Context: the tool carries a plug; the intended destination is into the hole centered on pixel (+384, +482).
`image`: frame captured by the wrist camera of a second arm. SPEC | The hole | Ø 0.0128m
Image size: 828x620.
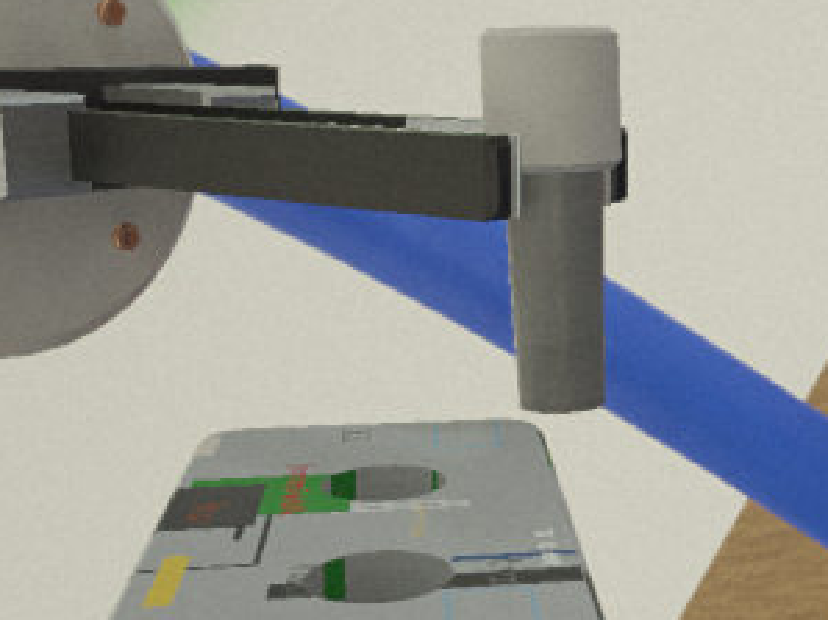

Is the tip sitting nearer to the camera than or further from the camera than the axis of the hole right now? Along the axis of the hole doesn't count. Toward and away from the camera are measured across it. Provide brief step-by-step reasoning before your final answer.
Tip at (562, 403), hole at (384, 482)
Gap along the axis ≈ 0.3 mm
Pushed straight in, it lands at (562, 406)
Its miss has a component of 69.9 px further from the camera
Scale that way ≈ 2.33 px/mm
Offset = 69.9 / 2.33 = 30.0 mm
=> Further
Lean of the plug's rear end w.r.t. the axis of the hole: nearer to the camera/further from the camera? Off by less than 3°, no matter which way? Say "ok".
ok
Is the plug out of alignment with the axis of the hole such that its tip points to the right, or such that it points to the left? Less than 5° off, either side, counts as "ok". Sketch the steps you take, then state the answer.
Tip at (562, 403)
30 mm back along its center line: (553, 163)
If it were straight, that would be at (559, 163)
The difference has a component of 6.2 px to the left
At about 8.27 px/mm, that's 6.2 / 8.27 = 0.7 mm
Its rear end leans asin(0.7 / 30) = 1° that way, so its tip points to the right
=> ok
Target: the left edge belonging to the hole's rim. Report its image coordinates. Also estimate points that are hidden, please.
(321, 484)
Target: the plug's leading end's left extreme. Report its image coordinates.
(518, 406)
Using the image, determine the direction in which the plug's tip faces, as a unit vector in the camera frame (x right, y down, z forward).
[0.02, 0.98, 0.18]
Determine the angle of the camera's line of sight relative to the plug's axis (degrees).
77°
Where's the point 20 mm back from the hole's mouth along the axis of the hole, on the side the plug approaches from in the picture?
(377, 292)
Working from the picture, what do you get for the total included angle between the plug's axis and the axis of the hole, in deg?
2°
